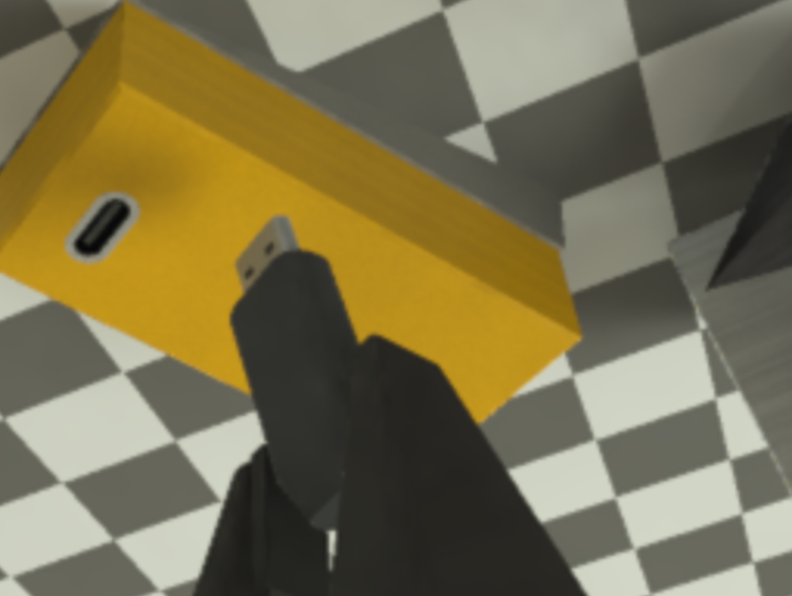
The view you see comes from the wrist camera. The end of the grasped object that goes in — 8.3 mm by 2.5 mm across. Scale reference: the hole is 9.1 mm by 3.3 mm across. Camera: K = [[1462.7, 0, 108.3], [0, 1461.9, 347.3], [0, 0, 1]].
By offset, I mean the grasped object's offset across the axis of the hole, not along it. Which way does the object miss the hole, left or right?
right
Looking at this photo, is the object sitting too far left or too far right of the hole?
It's sitting too far right.
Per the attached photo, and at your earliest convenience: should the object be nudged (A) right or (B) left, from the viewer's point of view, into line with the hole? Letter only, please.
B
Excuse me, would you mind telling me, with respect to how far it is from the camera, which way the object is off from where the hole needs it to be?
Too near the camera
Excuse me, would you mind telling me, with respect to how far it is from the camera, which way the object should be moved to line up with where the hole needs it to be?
Farther from the camera
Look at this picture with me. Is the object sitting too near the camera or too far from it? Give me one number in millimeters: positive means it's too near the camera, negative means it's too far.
+5 mm
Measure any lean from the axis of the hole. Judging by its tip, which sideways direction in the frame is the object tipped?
Left
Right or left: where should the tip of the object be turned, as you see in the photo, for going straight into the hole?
right
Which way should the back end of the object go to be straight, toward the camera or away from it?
Toward the camera, by 5°.
